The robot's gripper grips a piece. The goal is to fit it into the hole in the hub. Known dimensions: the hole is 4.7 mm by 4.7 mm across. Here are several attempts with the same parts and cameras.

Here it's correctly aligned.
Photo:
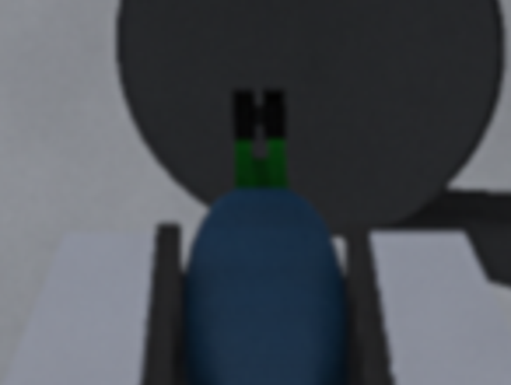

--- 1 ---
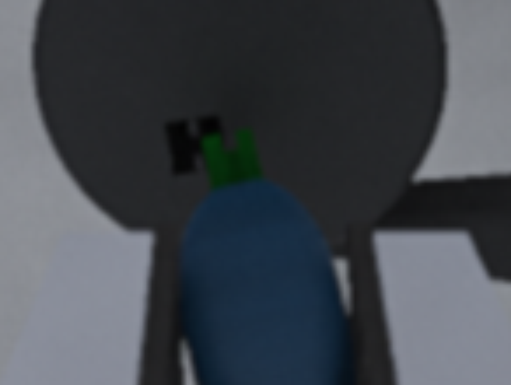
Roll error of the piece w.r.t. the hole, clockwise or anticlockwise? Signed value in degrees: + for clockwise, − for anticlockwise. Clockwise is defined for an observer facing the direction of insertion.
-2
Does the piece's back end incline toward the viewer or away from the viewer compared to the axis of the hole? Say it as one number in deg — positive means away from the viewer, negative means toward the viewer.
-1
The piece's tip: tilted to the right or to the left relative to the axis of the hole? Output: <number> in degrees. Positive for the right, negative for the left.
-5
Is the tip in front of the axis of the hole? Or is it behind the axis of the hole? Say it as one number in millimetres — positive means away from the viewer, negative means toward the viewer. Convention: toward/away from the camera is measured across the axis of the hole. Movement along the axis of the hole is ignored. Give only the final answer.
-1
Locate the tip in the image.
(232, 156)
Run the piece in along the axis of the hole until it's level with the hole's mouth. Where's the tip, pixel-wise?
(232, 139)

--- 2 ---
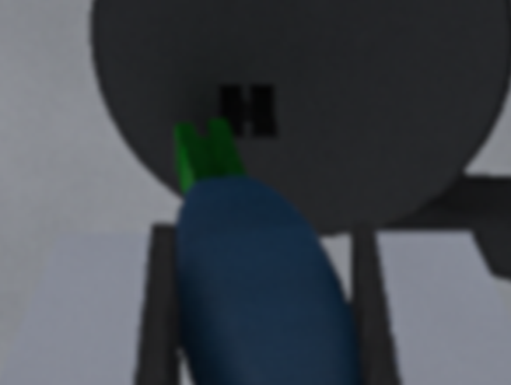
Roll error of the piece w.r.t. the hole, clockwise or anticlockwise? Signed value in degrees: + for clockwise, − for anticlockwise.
0
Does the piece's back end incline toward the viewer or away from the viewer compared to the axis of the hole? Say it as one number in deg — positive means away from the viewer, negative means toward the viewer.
-1
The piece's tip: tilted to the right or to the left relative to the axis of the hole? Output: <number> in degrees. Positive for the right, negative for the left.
-12
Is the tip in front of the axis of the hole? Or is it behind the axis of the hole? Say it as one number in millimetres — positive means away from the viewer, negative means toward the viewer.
2
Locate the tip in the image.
(200, 143)
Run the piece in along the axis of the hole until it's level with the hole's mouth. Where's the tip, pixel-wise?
(201, 133)

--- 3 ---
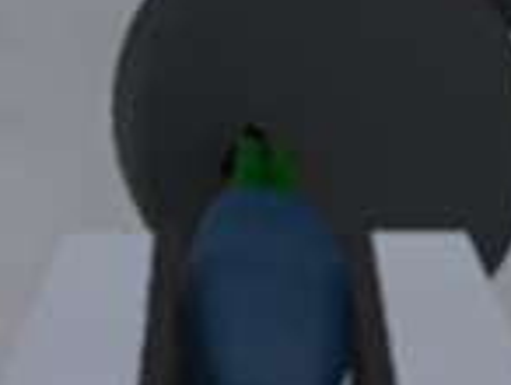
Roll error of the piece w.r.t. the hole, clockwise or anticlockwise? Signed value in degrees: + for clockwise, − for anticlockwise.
-26
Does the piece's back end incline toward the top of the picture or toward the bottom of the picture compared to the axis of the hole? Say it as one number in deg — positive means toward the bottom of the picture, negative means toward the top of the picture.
11
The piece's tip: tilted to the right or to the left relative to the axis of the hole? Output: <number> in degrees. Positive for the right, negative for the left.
12
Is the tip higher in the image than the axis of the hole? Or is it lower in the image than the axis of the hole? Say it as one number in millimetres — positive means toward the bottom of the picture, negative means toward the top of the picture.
0
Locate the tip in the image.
(260, 164)
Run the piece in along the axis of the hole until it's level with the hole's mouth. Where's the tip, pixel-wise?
(257, 162)

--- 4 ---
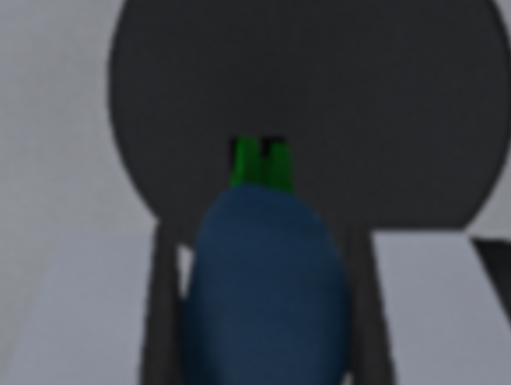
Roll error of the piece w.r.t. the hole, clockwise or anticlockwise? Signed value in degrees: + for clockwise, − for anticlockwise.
13
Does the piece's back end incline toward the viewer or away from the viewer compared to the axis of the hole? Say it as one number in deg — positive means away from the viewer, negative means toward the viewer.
0
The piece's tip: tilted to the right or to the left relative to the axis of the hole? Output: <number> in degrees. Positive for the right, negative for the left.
0
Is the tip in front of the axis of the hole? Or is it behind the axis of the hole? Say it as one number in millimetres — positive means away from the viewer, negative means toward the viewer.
-2
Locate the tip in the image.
(260, 163)
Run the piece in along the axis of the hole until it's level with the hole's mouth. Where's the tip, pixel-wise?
(259, 141)
